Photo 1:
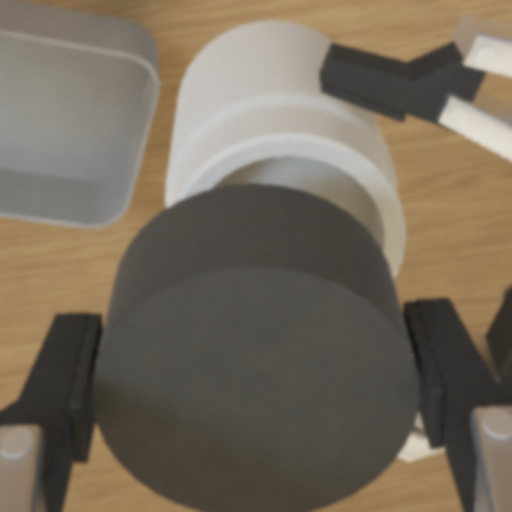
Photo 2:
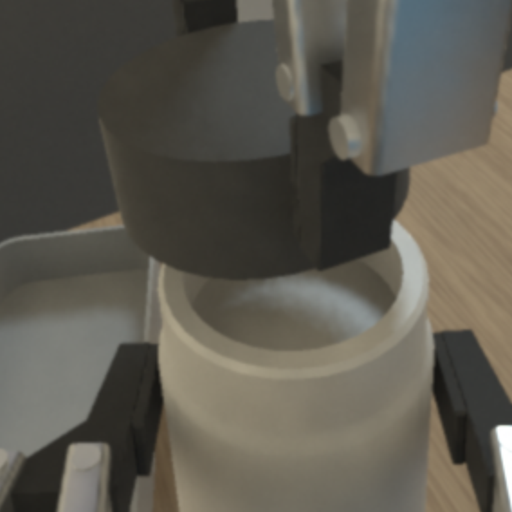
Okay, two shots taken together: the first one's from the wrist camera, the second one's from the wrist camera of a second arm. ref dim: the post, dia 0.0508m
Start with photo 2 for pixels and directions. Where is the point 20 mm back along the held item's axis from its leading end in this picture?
(252, 85)
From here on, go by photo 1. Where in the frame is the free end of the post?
(286, 243)
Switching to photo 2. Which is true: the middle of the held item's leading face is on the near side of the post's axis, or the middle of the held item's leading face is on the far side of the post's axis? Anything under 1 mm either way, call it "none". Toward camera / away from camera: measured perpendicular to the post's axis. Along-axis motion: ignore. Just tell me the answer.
Far side
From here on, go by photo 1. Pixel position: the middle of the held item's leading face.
(253, 302)
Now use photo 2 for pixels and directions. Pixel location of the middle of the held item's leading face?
(264, 179)
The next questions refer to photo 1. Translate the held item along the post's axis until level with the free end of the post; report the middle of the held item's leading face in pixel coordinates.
(251, 253)
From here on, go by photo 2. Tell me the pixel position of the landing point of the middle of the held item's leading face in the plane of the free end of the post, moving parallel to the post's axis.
(268, 243)
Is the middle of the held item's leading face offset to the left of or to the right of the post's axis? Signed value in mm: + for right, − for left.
-4.5
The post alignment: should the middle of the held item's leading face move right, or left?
Right
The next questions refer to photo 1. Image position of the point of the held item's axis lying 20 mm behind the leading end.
(255, 392)
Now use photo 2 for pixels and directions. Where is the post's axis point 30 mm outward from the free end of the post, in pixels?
(286, 124)
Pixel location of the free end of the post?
(292, 263)
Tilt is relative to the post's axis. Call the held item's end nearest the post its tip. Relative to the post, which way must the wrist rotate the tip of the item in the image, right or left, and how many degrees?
Left, 3.3 degrees
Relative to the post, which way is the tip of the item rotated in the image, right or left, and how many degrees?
Right, 3.3 degrees
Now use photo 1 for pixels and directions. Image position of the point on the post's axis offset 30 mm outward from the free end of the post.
(299, 353)
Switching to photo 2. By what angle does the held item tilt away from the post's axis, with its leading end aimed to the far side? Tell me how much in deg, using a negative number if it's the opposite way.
0.3
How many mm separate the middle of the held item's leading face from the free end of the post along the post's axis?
14.8 mm
